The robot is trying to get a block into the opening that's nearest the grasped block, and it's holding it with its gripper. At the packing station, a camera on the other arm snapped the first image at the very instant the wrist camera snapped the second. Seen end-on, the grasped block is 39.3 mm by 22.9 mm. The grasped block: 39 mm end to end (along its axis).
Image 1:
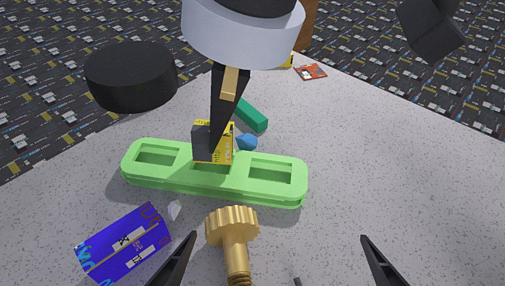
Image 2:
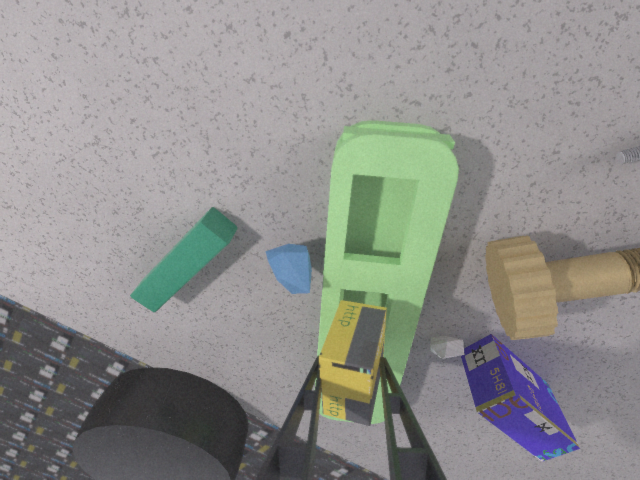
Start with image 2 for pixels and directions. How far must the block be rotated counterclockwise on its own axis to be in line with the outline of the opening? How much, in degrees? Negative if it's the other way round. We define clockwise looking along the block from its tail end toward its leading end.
-6
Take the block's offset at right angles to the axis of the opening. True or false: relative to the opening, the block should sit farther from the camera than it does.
True
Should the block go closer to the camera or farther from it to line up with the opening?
Farther
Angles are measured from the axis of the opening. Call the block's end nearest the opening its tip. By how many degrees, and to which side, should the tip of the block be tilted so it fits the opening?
12° to the left
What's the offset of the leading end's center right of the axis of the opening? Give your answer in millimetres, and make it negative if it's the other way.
0.4
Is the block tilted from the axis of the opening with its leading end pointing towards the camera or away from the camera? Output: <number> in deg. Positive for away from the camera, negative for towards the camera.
1
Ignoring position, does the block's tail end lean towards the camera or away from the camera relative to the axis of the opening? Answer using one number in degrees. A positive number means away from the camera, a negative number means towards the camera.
-1
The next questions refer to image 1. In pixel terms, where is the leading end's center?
x=213, y=157
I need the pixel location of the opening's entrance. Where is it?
x=212, y=162
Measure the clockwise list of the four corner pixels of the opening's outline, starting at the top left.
x=197, y=151, x=232, y=156, x=228, y=173, x=191, y=168
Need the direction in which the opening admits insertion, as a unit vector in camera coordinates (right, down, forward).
[-0.03, 0.68, 0.73]
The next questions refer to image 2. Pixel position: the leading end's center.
x=362, y=331
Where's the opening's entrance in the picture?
x=362, y=321
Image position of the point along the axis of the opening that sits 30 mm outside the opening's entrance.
x=362, y=367
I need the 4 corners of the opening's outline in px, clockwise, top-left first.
x=344, y=292, x=389, y=296, x=378, y=348, x=337, y=344
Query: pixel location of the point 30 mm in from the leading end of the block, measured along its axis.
x=349, y=378
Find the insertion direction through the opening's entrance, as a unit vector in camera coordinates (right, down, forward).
[0.09, -0.54, 0.84]
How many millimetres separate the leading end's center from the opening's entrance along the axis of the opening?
9.2 mm
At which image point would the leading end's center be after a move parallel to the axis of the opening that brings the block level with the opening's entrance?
x=362, y=319
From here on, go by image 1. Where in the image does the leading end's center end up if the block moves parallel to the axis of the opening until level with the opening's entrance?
x=214, y=162
